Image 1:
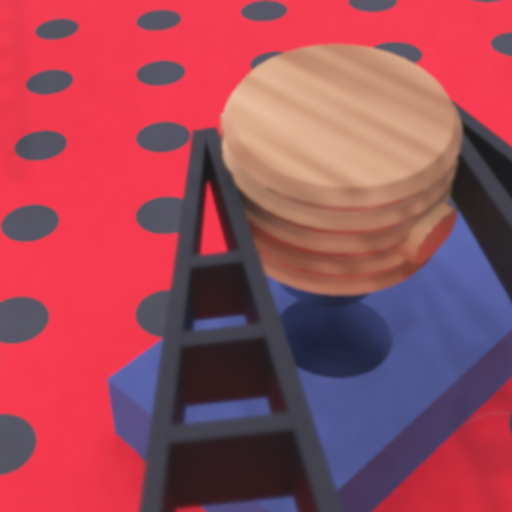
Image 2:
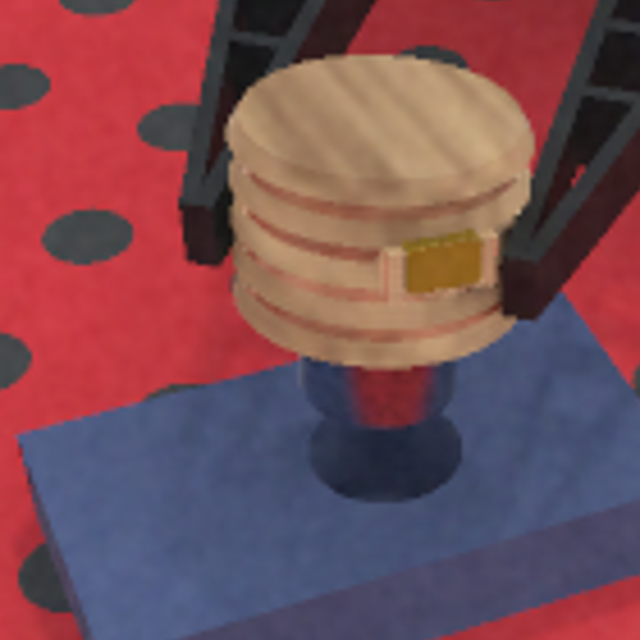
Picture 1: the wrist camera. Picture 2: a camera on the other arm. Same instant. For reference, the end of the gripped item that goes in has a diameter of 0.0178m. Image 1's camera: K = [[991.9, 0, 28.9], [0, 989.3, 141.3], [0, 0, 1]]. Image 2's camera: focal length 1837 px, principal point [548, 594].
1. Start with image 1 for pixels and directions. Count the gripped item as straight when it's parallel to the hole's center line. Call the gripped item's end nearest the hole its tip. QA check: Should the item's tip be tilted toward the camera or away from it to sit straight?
The tip should be tilted 9° toward the camera.
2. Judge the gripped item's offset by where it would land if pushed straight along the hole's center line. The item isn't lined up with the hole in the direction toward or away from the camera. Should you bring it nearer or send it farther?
Nearer
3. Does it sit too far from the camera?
Yes.
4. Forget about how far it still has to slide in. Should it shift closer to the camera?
Yes
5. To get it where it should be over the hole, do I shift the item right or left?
right
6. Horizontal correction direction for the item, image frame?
right
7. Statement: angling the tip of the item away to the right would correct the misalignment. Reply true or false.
true
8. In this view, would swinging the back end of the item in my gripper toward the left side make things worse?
No
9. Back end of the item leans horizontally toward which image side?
Right
